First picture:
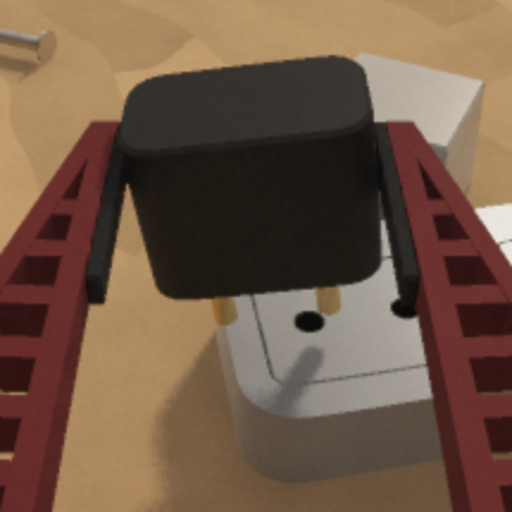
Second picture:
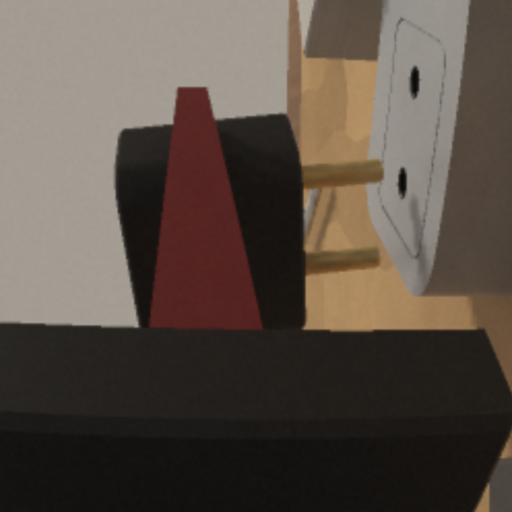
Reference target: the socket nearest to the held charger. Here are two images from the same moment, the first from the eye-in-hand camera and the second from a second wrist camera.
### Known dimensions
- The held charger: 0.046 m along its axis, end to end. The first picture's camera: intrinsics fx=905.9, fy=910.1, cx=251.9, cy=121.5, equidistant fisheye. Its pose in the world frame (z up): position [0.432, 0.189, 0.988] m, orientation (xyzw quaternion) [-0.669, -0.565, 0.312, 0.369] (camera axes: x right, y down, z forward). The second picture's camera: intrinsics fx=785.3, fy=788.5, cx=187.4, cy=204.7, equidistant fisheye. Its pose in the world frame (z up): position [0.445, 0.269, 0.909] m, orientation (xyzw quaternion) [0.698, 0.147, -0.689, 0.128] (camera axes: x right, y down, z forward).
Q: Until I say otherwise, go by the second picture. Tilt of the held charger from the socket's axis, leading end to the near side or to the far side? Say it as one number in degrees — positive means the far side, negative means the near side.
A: -3

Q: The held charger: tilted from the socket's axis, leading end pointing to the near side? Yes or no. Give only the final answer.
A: Yes

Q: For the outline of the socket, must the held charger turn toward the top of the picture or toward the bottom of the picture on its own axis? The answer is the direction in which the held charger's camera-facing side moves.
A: Up

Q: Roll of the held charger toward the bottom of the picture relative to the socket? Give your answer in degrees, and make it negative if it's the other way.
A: 10

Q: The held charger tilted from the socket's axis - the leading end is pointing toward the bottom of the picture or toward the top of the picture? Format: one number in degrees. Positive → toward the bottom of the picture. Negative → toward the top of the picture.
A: -7

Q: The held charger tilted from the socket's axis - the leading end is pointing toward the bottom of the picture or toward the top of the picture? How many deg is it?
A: Up, 7 degrees

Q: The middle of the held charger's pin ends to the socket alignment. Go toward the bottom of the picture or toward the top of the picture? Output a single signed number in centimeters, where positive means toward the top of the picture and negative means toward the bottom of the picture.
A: 1.49

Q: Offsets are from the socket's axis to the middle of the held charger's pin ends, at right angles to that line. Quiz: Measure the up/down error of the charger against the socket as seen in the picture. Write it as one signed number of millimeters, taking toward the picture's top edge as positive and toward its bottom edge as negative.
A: -14.9 mm

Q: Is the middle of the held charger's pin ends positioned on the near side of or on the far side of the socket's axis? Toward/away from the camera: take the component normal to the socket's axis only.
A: Far side

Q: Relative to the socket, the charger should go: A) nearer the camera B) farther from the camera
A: A
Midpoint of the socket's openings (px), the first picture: (358, 315)
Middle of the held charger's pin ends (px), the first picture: (278, 313)
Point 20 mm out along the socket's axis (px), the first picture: (366, 233)
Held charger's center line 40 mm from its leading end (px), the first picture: (249, 134)
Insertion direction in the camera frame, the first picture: [0.00, 0.85, 0.53]
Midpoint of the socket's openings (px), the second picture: (408, 133)
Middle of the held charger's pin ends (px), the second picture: (380, 214)
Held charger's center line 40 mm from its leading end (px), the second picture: (165, 236)
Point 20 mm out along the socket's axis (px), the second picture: (300, 129)
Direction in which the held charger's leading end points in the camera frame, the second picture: [0.99, -0.10, -0.04]
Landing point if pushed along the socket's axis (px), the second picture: (398, 215)
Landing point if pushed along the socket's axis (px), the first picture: (277, 327)
